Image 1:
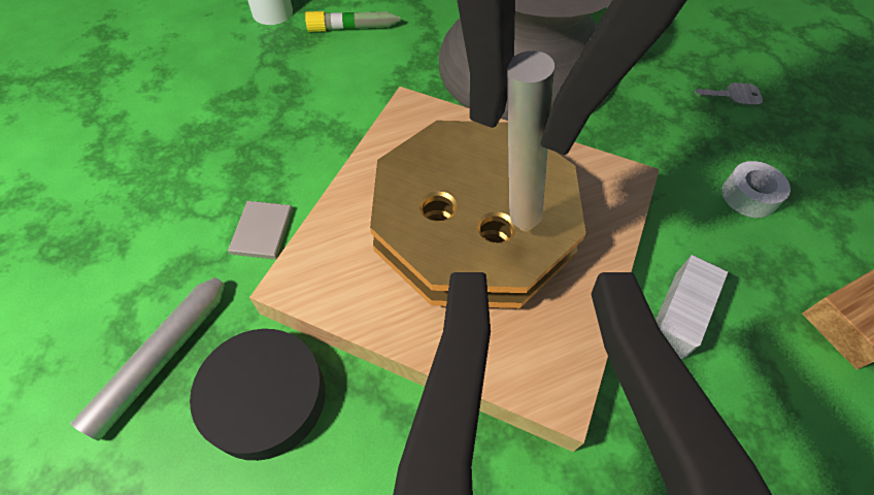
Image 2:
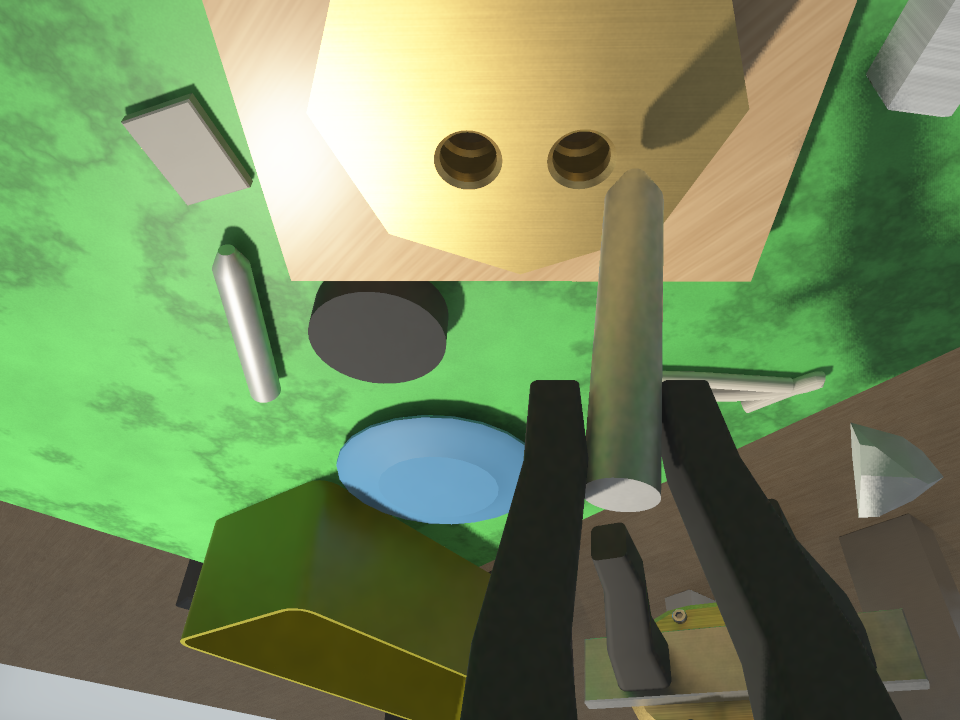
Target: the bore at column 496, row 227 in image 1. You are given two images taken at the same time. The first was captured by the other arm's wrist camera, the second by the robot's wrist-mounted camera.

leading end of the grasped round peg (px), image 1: [525, 225]
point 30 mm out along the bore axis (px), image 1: [505, 184]
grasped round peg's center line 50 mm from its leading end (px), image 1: [528, 146]
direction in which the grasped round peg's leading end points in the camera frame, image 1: [0.13, 0.50, 0.86]
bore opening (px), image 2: [581, 160]
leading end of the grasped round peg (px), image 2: [634, 178]
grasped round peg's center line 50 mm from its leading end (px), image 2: [627, 341]
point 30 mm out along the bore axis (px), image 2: [590, 238]
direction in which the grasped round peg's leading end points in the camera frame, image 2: [0.16, -0.81, 0.56]
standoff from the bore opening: 8 mm
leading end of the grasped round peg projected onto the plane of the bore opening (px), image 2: [631, 158]
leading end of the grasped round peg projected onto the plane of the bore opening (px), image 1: [522, 236]
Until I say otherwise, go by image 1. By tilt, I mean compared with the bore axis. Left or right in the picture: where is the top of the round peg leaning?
Left
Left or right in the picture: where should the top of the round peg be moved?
Right
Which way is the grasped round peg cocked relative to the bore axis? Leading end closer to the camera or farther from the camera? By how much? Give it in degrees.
farther, 4 degrees
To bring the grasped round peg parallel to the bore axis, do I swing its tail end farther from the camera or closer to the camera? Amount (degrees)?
farther, 4 degrees
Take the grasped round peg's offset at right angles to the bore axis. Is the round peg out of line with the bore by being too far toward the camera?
Yes
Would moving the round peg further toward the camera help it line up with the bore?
No
